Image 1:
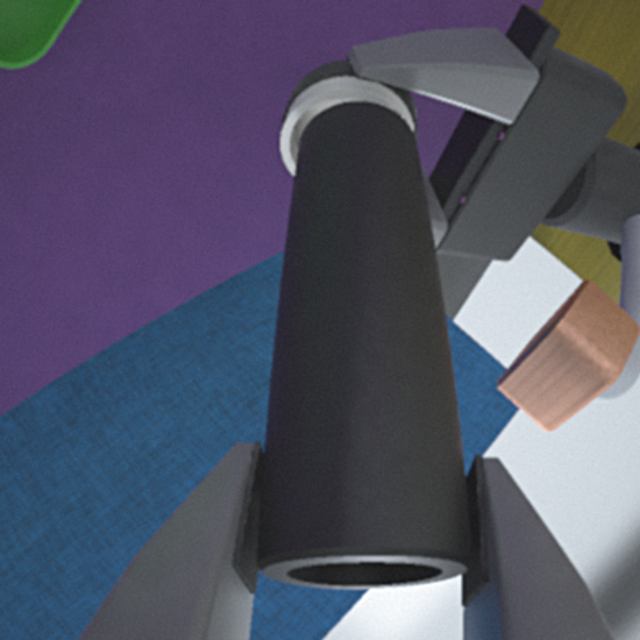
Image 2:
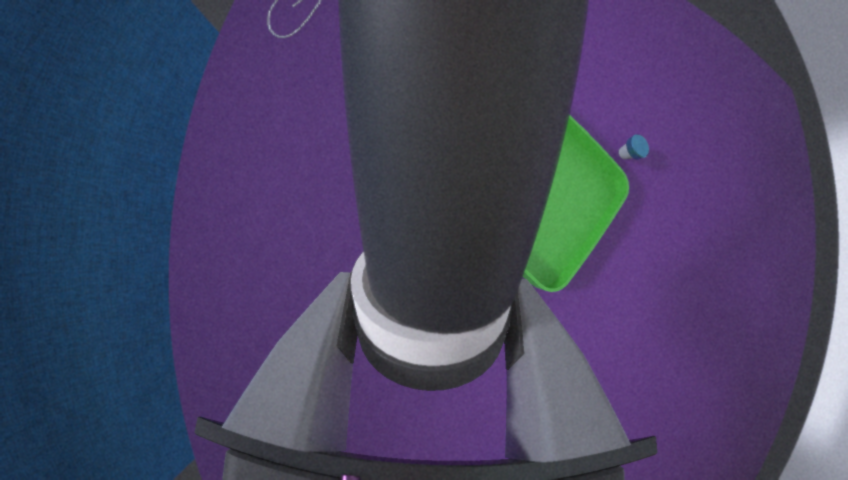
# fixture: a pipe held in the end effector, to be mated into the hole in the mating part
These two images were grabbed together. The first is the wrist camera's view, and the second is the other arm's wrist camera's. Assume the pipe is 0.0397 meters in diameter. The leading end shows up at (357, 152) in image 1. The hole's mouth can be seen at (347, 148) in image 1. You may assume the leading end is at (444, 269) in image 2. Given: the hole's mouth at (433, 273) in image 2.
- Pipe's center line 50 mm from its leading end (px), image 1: (359, 252)
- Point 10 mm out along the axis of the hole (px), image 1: (344, 164)
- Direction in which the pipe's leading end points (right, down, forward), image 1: [0.00, -0.87, 0.50]
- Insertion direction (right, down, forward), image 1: [0.07, -0.86, 0.50]
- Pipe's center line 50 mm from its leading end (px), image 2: (459, 65)
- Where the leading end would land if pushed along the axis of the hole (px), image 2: (443, 281)
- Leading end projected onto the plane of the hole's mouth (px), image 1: (358, 145)

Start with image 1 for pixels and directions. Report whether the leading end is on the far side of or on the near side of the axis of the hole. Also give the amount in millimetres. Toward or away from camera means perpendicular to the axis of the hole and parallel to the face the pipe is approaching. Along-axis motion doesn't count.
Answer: Near side, 2.1 mm

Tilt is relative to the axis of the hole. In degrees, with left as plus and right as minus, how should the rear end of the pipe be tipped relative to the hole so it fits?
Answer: +4°

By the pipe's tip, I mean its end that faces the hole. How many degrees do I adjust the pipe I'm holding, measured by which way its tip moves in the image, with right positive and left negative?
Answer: 4°

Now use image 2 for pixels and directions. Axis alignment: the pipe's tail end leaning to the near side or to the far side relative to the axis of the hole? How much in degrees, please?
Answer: Near side, 4 degrees

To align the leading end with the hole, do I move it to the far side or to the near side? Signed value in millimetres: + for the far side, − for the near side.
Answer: 3.2

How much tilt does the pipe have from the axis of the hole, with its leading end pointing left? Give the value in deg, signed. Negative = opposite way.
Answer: 1
